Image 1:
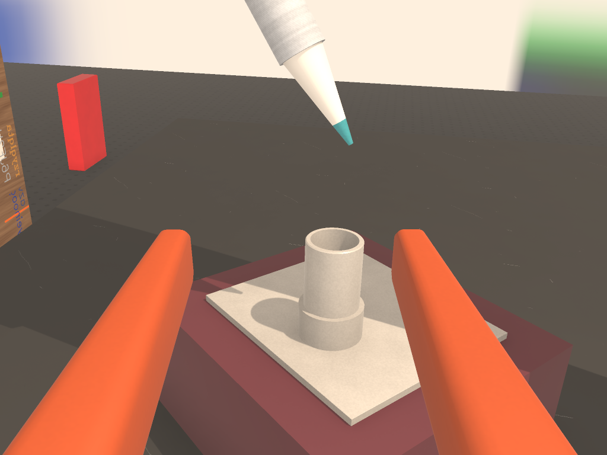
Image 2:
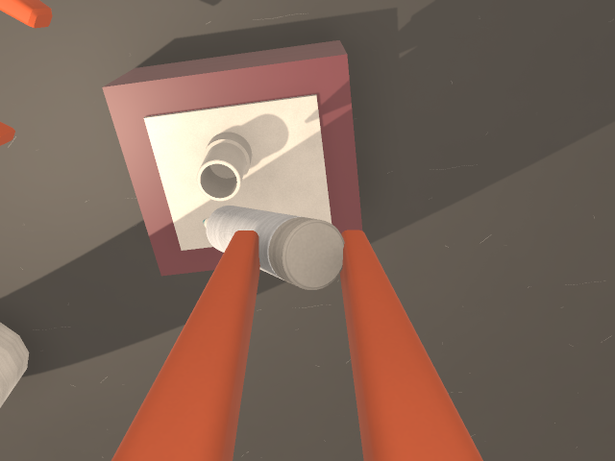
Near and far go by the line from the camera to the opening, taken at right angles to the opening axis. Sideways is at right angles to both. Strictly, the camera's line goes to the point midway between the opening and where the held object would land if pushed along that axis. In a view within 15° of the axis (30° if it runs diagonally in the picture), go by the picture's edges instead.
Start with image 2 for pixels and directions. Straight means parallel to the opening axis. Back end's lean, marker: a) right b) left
a
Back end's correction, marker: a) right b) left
b
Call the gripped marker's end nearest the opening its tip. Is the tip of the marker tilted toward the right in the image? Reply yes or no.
no
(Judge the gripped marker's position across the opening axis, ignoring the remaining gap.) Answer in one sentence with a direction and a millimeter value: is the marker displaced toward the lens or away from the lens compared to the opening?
It is displaced 4.2 mm away from the lens.
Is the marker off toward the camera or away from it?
away
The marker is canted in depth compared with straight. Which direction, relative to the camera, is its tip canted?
Away from the camera
